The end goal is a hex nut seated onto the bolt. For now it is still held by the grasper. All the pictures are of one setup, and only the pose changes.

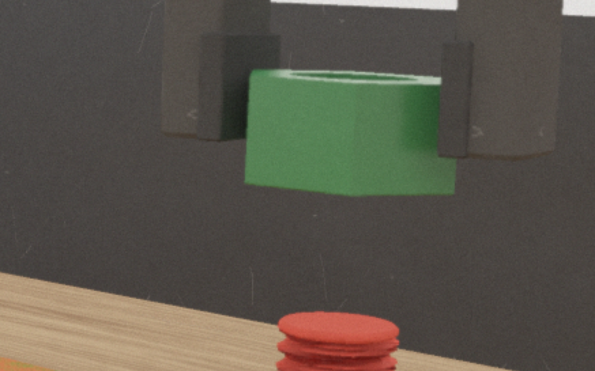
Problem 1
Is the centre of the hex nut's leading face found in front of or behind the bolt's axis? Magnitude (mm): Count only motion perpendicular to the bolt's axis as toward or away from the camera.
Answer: 0.0 mm

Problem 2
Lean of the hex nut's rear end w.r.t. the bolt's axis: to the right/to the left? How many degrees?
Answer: 0°
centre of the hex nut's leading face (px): (347, 183)
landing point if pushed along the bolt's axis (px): (338, 322)

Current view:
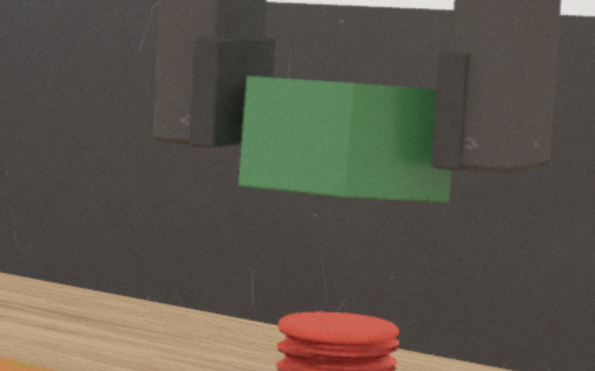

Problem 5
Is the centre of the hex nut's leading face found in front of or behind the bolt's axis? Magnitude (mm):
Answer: in front, 2.3 mm

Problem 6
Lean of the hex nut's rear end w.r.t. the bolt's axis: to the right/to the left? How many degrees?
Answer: right, 1°
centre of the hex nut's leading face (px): (341, 191)
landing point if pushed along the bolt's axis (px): (333, 324)

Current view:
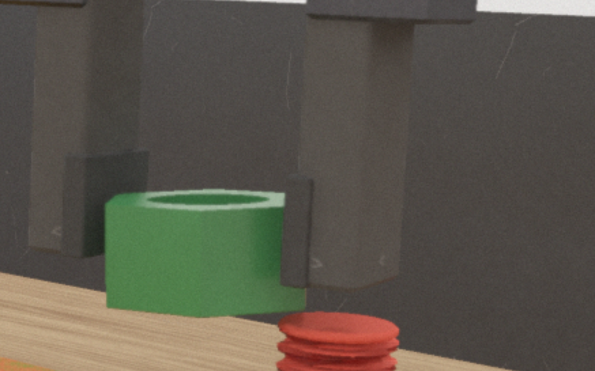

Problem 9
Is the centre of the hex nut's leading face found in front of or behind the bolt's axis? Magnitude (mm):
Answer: behind, 7.8 mm

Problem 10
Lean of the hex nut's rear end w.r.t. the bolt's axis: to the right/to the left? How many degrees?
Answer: left, 3°
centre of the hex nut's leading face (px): (208, 300)
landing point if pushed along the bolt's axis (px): (207, 307)

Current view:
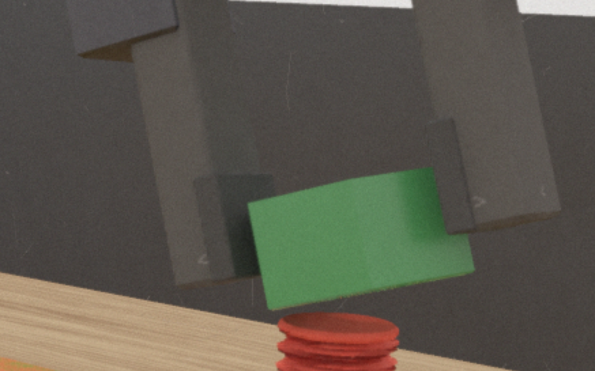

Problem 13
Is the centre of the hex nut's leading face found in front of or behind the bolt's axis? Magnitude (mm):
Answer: in front, 1.9 mm

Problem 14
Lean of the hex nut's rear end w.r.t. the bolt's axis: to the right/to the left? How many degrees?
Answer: left, 15°
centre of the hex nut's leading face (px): (369, 291)
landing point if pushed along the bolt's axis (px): (367, 326)

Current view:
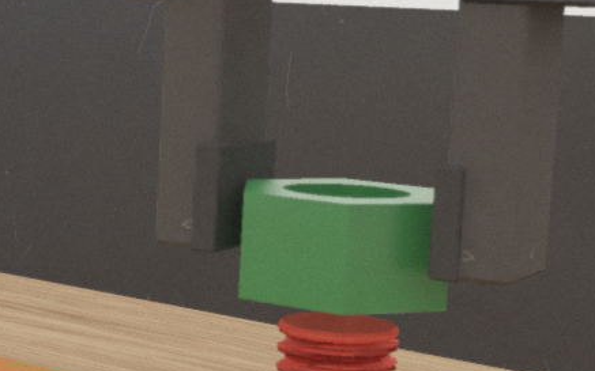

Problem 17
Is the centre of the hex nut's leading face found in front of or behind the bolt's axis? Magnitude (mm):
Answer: 0.0 mm

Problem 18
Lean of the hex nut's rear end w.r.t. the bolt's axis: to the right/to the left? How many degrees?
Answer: 0°
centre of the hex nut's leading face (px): (340, 295)
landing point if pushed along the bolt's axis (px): (338, 322)

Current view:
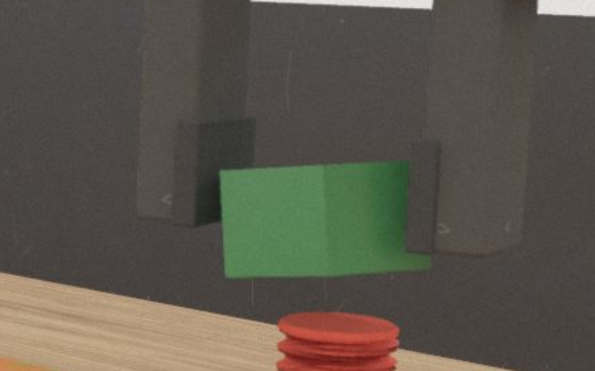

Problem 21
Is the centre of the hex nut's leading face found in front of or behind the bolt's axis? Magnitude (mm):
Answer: behind, 2.4 mm

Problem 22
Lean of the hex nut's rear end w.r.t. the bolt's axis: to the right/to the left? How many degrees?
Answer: left, 6°
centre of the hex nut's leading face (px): (326, 270)
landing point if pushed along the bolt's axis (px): (324, 319)

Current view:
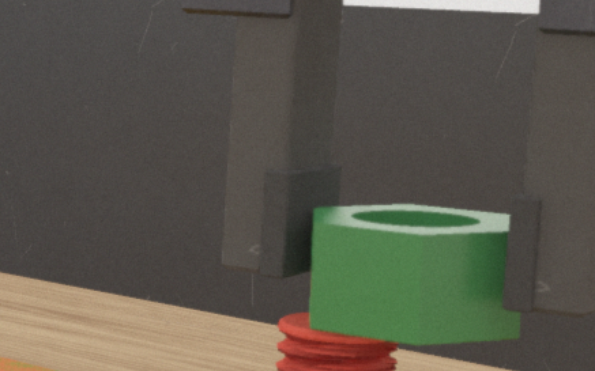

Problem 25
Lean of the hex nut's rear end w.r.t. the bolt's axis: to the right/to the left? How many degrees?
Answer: left, 1°
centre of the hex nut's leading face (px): (410, 323)
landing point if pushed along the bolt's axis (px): (410, 326)

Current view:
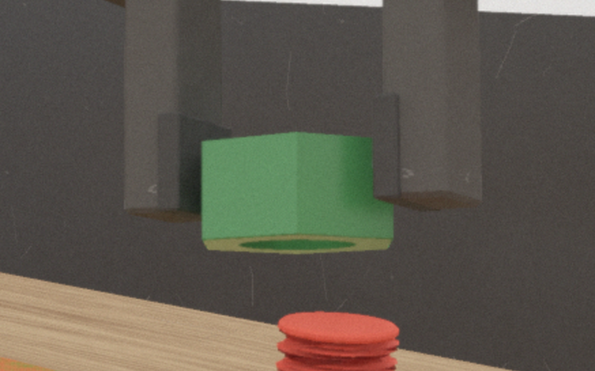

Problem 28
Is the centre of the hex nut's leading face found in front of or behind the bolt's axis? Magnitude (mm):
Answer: behind, 27.4 mm

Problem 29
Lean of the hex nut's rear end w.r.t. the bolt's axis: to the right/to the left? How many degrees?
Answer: left, 4°
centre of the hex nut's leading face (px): (297, 244)
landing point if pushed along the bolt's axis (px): (294, 296)
